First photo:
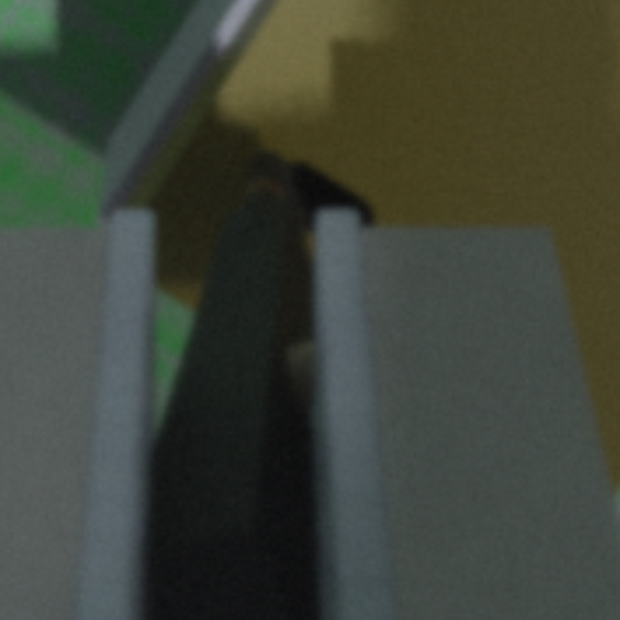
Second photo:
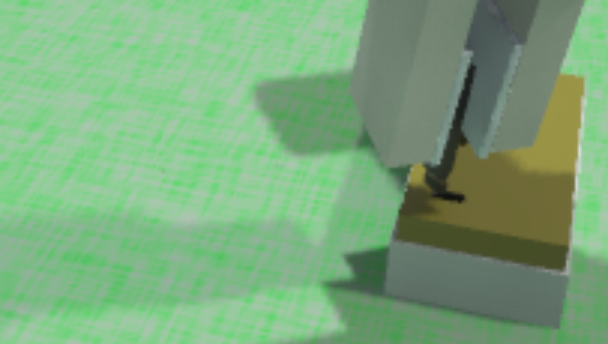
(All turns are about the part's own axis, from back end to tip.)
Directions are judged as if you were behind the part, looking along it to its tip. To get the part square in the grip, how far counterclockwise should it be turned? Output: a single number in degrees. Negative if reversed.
-20
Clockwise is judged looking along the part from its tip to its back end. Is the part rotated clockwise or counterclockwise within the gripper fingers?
Clockwise
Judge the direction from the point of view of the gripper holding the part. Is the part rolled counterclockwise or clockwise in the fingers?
Counterclockwise
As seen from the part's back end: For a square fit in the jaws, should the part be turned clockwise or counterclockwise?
Clockwise
